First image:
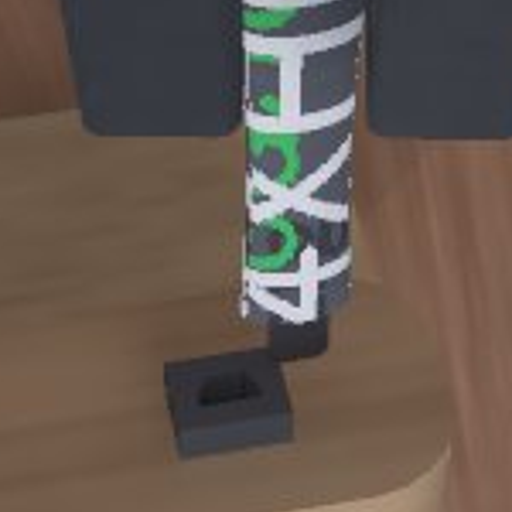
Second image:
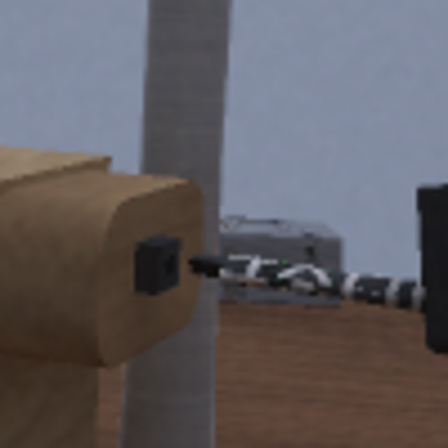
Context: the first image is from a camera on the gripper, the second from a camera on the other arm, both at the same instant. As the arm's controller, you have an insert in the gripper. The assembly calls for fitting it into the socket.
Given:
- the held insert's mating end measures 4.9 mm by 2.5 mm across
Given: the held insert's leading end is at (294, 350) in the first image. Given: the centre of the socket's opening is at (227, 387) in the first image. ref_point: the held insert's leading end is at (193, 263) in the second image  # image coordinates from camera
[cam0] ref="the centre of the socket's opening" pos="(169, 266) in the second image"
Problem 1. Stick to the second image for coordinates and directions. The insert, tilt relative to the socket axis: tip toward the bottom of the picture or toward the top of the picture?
Up
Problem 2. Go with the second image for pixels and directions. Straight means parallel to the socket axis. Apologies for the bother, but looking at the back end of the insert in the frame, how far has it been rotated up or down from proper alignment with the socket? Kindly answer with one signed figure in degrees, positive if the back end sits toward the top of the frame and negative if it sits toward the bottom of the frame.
-2°
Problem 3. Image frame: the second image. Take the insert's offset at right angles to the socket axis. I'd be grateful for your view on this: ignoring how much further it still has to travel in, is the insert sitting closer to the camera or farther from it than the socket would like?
closer
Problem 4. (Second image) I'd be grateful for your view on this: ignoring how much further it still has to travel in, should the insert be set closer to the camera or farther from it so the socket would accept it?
farther
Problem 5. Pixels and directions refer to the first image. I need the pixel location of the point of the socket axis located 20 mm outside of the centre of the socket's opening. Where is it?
(222, 198)
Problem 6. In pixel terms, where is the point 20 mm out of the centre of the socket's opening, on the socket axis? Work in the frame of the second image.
(305, 281)
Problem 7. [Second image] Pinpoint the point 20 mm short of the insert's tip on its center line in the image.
(333, 284)
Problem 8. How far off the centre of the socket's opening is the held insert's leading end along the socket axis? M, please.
0.0050 m
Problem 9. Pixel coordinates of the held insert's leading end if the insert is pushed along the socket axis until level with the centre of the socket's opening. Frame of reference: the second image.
(158, 259)
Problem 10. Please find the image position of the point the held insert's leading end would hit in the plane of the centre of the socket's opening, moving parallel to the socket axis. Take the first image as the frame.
(293, 393)
